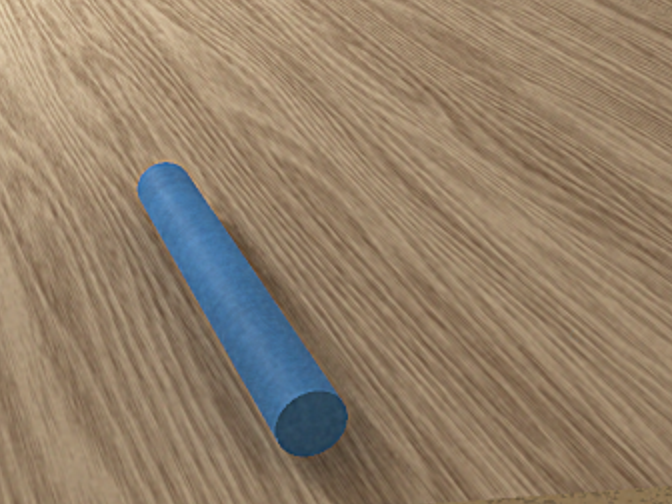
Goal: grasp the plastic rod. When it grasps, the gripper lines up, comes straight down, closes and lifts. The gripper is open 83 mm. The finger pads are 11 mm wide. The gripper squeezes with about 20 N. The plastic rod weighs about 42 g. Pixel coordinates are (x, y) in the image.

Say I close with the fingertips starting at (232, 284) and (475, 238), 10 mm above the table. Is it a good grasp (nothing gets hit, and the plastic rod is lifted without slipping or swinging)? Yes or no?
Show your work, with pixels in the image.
Way in: a finger hits the plastic rod at (219, 250).
Answer: No
